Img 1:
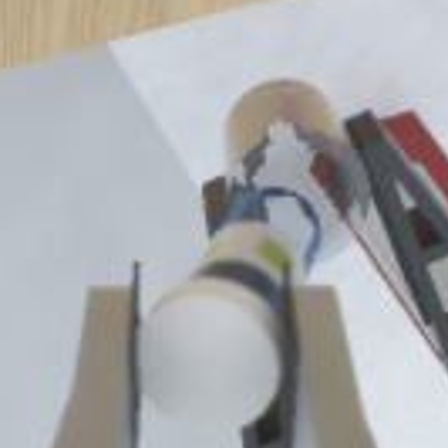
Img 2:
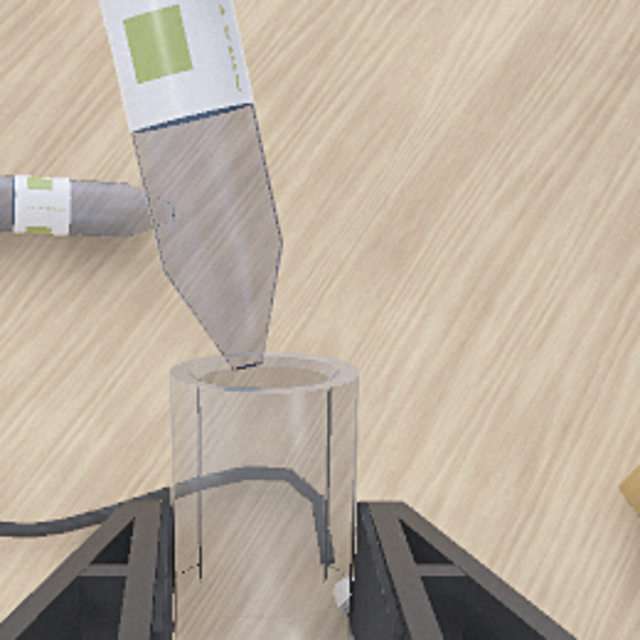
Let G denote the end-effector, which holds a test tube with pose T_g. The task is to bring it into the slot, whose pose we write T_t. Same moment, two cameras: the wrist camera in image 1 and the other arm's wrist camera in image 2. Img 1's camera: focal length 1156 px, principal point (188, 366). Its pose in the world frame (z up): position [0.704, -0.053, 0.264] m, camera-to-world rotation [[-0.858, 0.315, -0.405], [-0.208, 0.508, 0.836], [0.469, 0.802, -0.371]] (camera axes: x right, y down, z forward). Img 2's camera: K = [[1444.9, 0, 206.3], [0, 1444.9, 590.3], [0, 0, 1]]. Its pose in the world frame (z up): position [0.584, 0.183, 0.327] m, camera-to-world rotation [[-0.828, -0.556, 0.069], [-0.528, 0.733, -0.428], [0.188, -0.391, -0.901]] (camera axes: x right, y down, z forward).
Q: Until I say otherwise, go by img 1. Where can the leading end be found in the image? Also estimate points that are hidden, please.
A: (287, 206)

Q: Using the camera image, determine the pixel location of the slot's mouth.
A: (299, 200)

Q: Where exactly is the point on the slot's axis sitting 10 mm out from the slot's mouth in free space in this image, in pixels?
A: (304, 220)

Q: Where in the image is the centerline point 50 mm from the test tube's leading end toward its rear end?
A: (221, 333)

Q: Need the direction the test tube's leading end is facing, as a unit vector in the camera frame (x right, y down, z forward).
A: [0.24, -0.43, 0.87]

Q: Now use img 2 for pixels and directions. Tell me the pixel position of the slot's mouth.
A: (264, 371)

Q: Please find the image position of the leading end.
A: (247, 366)

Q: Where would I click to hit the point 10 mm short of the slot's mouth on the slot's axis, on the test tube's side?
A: (264, 287)

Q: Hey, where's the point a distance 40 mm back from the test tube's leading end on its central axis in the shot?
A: (170, 20)

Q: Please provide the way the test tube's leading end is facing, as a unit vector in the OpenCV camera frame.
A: [0.23, 0.94, 0.26]

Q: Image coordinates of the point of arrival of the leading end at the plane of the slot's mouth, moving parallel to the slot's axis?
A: (247, 371)

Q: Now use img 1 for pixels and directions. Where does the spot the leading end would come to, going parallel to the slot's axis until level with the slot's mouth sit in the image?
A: (287, 205)

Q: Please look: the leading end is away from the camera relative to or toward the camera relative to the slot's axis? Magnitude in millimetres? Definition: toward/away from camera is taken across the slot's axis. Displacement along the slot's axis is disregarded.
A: 0 mm

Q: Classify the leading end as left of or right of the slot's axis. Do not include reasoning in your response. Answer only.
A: left

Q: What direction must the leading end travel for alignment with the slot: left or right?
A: right

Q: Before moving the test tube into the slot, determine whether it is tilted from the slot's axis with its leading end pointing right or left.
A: right
